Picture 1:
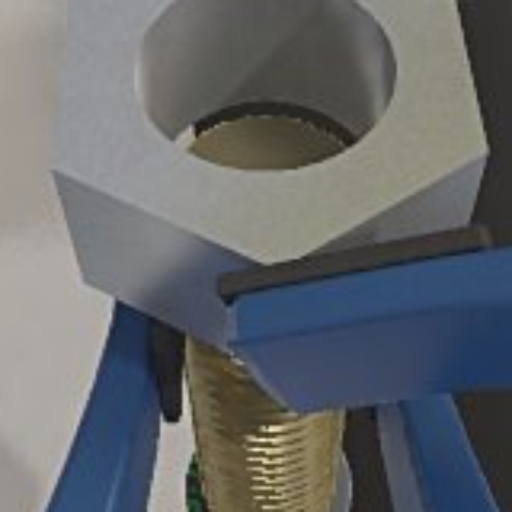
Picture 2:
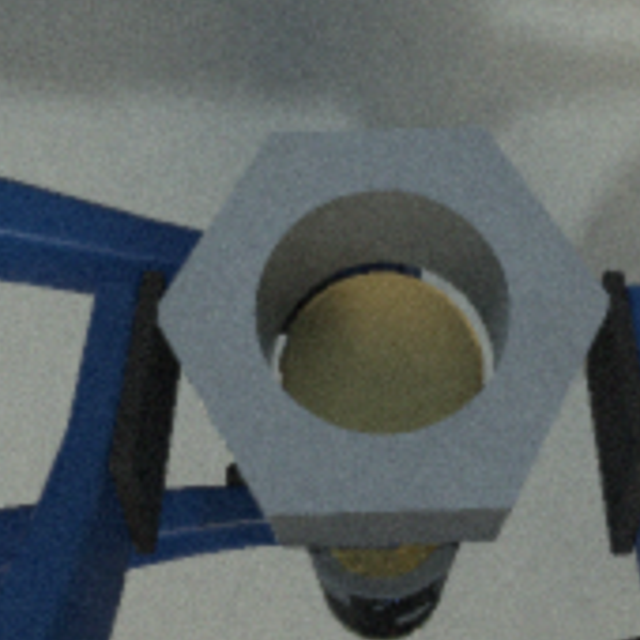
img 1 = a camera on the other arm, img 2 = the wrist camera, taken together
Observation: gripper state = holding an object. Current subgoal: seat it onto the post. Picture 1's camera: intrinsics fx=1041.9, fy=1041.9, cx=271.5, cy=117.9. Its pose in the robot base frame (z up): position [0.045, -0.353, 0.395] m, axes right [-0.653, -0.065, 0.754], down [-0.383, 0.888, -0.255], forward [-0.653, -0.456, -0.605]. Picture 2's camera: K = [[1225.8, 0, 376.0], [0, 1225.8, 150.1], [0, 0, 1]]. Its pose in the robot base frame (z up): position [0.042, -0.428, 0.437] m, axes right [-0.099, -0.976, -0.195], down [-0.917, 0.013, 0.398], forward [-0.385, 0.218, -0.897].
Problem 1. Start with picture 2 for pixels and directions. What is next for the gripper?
It's lined up and straight, so slide it straight on.
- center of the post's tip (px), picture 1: (265, 193)
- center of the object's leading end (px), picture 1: (266, 188)
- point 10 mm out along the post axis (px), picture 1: (265, 138)
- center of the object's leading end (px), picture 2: (383, 366)
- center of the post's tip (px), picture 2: (382, 367)
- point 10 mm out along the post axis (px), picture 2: (382, 340)
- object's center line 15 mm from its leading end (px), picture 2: (382, 324)
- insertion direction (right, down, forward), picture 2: [0.00, 0.44, 0.90]
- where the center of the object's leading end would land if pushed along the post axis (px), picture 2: (383, 368)
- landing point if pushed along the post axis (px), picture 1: (266, 192)
